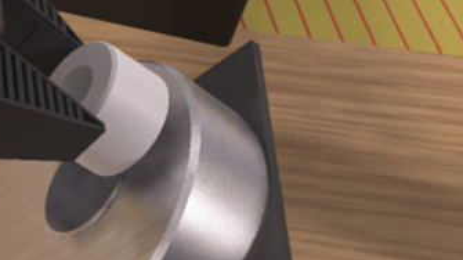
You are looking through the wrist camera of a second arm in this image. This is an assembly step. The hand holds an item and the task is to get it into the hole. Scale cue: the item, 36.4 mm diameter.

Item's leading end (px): [125, 124]
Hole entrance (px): [83, 180]
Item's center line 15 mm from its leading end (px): [90, 102]
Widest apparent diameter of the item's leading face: 115 px
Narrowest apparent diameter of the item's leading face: 63 px
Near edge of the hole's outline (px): [108, 199]
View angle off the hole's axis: 60°

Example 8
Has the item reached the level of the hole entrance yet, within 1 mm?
No
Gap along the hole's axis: 5.5 mm
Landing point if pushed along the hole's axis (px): [138, 133]
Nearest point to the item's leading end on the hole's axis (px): [70, 172]

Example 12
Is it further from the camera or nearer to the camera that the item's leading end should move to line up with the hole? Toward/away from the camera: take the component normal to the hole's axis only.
Further

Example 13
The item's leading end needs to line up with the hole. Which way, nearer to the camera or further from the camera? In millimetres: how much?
11.7 mm further

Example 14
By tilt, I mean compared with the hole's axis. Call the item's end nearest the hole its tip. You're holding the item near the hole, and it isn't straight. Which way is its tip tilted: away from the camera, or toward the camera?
away

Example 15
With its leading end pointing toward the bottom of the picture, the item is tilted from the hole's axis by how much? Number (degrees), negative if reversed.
-1
